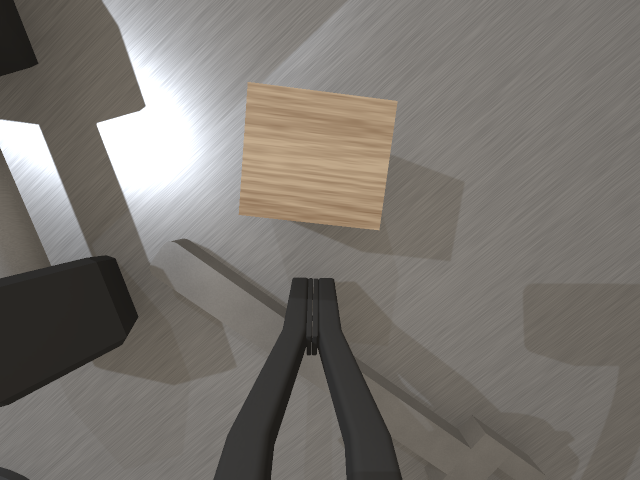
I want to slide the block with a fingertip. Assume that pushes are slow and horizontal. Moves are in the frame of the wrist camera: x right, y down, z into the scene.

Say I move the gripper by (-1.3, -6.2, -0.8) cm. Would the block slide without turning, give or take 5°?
No
